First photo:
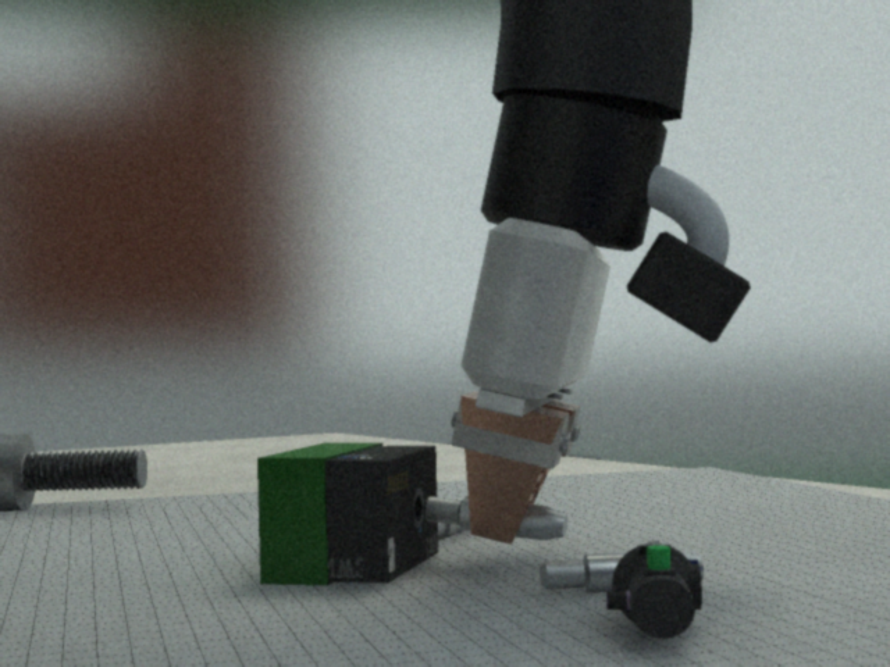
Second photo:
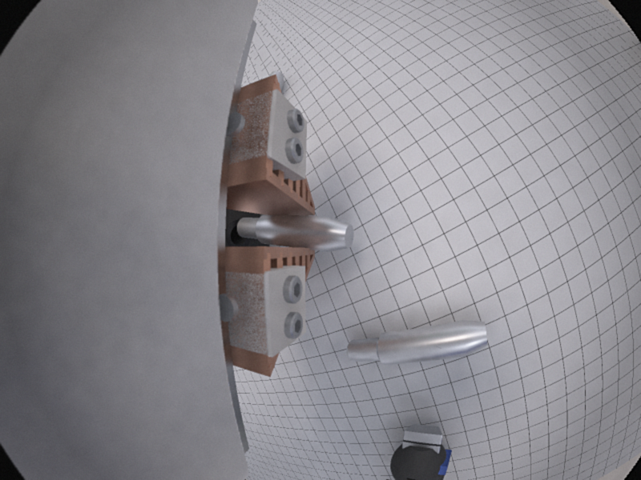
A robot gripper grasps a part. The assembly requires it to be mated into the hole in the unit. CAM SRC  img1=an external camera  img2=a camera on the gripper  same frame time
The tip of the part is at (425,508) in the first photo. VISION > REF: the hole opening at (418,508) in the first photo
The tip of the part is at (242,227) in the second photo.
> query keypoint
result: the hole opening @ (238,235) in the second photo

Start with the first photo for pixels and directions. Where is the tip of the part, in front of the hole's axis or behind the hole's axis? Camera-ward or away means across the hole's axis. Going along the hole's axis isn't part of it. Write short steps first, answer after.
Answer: The first photo: tip at (425,508), hole at (418,508)
The second photo: tip at (242,227), hole at (238,235)
Let g be the gap along the axis, d the offset away from the first photo's camera, and s the offset downward in the first photo
s ≈ 0.1 mm
In the first photo it looks 2.5 mm out along the axis: 0.96 g + 0.28 d = 2.5
In the second photo it looks -3.6 mm across the axis (down is positive): -0.99 d + 0.14 s = -3.6
Solving: g = 1.5 mm, d = 3.7 mm
Answer: Behind
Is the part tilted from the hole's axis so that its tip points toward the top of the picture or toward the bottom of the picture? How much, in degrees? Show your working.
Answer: Tip at (425,508)
30 mm back along its center line: (509,518)
If it were straight, that would be at (510,509)
The difference has a component of 9.6 px toward the bottom of the picture
At about 2.95 px/mm, that's 9.6 / 2.95 = 3.3 mm
Its tail end leans asin(3.3 / 30) = 6° that way, so its tip points toward the top of the picture
Answer: 6° up
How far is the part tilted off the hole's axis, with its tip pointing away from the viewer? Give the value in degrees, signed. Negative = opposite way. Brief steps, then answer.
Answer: If it were straight, the part would be seen about 74° from end-on
It's seen about 73° from end-on
Its tail end leans 74 - 73 = 1° toward the viewer, so its tip points away from the viewer
Answer: 1
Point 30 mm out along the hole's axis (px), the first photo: (503,508)
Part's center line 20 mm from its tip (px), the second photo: (277,230)
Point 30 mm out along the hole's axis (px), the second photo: (288,238)
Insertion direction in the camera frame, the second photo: [-0.83, -0.07, 0.55]
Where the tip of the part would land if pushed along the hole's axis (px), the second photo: (240,227)
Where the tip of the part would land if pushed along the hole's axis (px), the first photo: (421,508)
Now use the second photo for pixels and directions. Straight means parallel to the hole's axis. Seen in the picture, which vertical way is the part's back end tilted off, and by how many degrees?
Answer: Down, 2°
